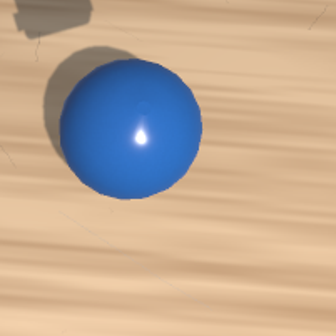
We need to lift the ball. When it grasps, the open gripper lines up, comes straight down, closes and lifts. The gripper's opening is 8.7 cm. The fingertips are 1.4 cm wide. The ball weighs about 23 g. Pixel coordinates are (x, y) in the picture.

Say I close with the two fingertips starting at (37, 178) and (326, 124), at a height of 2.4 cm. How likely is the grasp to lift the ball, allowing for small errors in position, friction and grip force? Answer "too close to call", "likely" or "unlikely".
too close to call
